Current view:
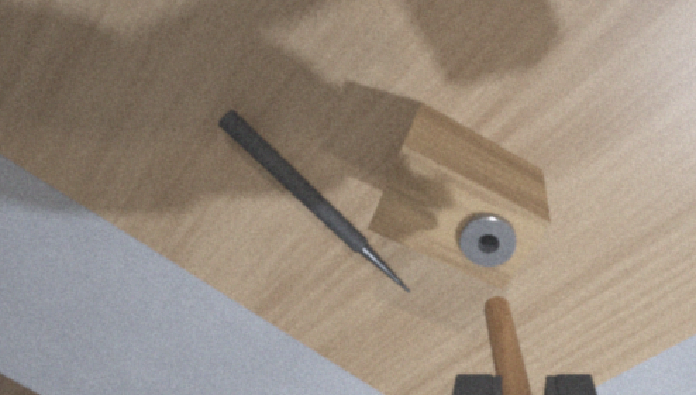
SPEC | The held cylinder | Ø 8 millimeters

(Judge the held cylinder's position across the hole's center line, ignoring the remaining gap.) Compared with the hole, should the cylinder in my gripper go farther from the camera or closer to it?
It should go farther from the camera.

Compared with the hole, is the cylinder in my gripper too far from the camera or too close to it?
It's too close to the camera.

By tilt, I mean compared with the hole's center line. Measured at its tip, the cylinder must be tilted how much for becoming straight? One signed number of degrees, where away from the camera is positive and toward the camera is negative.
-5°

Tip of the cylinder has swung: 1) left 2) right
1

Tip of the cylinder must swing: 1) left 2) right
2

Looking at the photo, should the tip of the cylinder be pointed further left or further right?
It should be pointed further right.

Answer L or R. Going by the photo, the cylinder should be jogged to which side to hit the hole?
L
